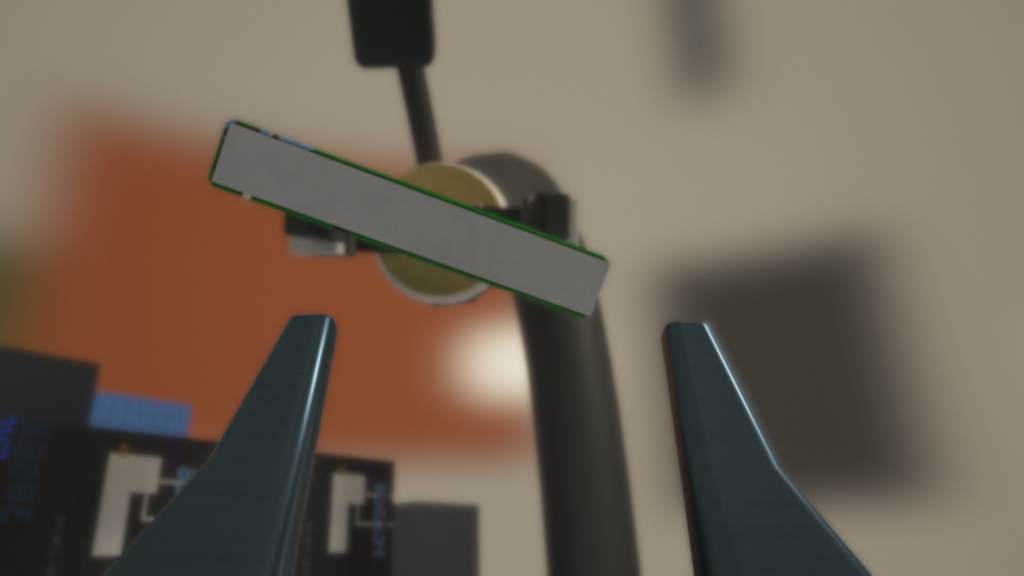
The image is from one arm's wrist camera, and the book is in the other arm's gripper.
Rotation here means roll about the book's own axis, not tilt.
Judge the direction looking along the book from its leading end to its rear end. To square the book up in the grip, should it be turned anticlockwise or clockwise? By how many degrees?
19° anticlockwise
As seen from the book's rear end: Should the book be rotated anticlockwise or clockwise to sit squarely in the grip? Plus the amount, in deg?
19° clockwise
